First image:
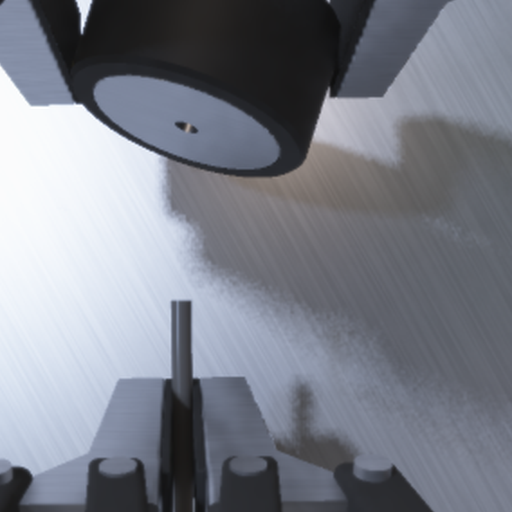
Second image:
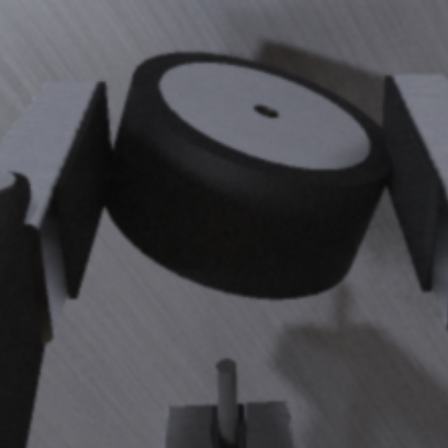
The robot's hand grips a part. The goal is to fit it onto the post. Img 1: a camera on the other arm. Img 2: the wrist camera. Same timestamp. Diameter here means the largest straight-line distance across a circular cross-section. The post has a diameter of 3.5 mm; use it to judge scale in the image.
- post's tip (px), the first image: (181, 300)
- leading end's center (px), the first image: (186, 127)
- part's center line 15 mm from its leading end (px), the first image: (214, 38)
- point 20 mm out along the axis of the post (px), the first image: (179, 174)
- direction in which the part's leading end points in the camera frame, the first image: [-0.30, 0.95, 0.03]
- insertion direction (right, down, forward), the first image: [0.01, 1.00, 0.10]
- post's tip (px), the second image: (226, 366)
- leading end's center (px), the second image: (228, 220)
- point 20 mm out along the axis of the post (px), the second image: (223, 272)
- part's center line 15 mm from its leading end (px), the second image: (257, 136)
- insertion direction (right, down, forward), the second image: [0.01, 0.87, 0.49]
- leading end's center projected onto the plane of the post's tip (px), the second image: (232, 354)
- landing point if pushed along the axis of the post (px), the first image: (188, 301)
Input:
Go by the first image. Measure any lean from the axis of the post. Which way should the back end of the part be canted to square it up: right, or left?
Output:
It should be canted left.
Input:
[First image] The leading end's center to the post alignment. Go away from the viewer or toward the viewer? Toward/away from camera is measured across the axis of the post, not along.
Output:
toward
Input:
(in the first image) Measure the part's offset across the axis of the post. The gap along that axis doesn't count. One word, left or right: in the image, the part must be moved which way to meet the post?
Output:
left
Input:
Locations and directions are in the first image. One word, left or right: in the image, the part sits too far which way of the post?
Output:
right
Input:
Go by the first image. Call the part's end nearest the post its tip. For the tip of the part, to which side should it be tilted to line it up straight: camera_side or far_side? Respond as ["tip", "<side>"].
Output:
["tip", "far_side"]
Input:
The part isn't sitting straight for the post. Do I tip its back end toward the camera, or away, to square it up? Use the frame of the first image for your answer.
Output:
Toward
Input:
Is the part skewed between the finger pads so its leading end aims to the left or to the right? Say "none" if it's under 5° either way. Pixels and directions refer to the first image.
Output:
left
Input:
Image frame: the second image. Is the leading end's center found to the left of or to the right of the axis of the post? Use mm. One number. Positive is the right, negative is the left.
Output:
1.2
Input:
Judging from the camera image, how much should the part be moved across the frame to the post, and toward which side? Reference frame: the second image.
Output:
1.2 mm toward the left
